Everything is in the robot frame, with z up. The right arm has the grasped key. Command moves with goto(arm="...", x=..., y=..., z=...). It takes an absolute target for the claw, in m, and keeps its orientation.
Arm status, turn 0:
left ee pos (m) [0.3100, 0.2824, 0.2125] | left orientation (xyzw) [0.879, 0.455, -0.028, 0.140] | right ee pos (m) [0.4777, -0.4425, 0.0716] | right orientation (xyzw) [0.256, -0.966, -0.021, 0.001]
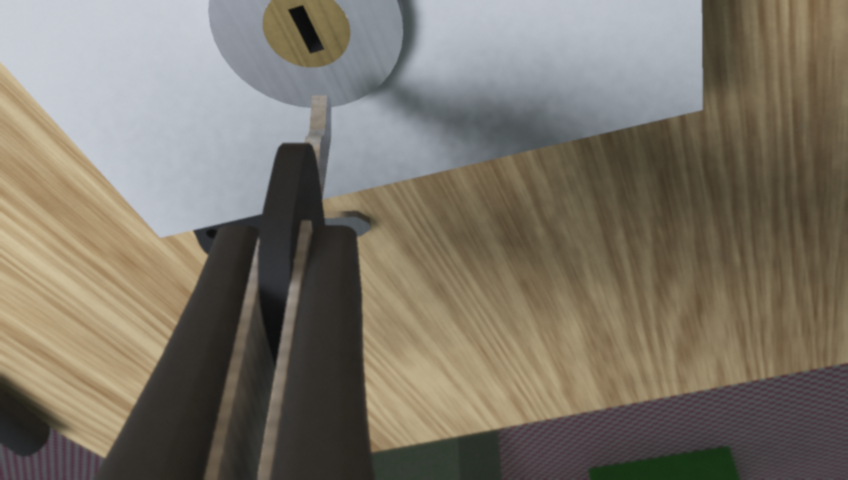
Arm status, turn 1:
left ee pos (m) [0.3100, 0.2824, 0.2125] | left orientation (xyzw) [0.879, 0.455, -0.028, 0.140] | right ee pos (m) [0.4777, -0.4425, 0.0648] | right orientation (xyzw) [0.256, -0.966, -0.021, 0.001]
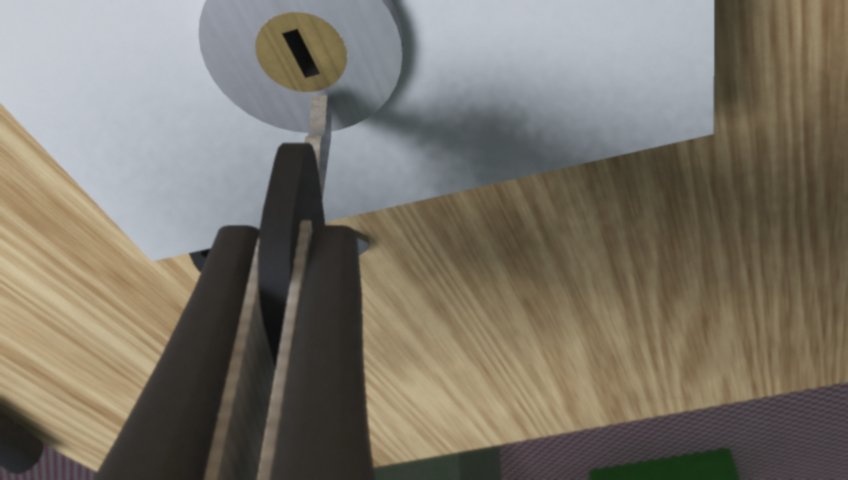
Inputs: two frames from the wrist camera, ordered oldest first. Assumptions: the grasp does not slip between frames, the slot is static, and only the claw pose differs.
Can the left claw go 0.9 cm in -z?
goto(arm="left", x=0.3100, y=0.2824, z=0.2035)
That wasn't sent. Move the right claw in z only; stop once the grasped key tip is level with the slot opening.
goto(arm="right", x=0.4777, y=-0.4425, z=0.0633)
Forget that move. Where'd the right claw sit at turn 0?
[0.4777, -0.4425, 0.0716]
